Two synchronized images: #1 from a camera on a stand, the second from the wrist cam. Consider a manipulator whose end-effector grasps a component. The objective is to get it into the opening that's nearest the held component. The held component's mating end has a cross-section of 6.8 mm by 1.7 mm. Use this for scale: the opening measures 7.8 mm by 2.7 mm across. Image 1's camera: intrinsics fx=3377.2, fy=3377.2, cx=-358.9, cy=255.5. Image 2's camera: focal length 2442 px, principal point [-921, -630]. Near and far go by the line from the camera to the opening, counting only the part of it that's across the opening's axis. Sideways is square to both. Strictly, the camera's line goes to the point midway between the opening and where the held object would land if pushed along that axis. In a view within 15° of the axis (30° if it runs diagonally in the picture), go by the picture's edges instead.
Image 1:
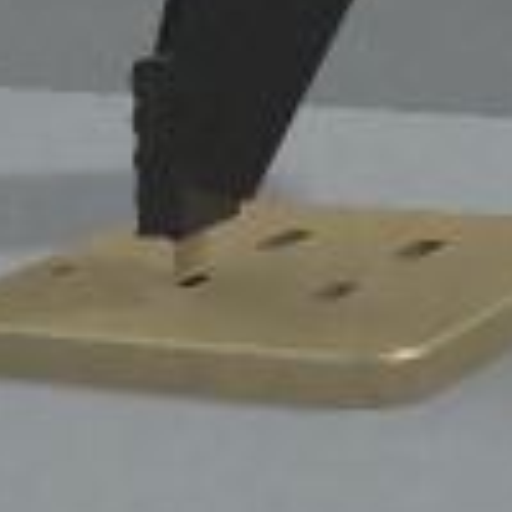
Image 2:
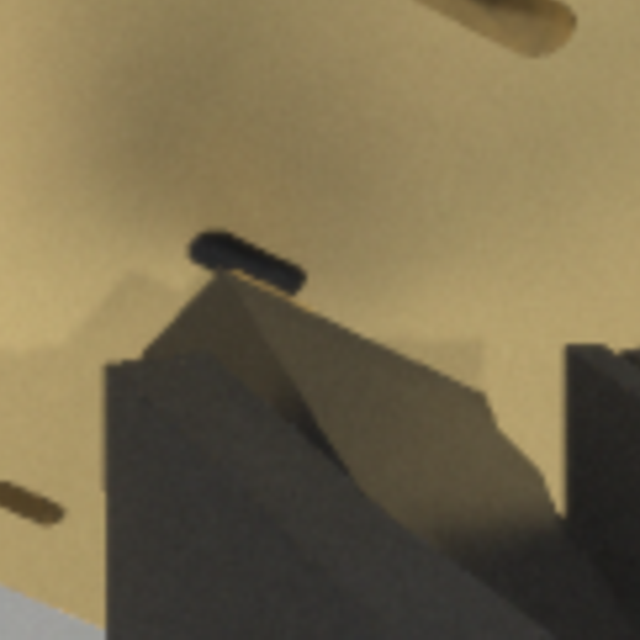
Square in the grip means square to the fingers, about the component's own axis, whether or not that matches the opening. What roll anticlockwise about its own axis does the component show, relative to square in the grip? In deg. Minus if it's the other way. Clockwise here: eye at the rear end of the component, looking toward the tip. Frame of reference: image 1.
-29.9
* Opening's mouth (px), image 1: [194, 280]
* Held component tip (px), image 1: [190, 266]
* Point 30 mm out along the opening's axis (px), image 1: [188, 60]
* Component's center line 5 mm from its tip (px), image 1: [189, 229]
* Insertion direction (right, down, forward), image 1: [0.06, 0.98, 0.20]
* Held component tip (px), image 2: [264, 297]
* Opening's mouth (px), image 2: [246, 265]
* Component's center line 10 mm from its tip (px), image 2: [355, 440]
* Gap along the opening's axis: 2.0 mm
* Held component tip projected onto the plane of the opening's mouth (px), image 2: [247, 271]
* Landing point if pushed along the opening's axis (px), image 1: [190, 281]

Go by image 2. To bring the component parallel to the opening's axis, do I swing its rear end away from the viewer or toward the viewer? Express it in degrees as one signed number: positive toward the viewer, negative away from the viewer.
0.2

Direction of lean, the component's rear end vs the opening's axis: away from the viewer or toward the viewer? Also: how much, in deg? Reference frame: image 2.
Away, 0.2°
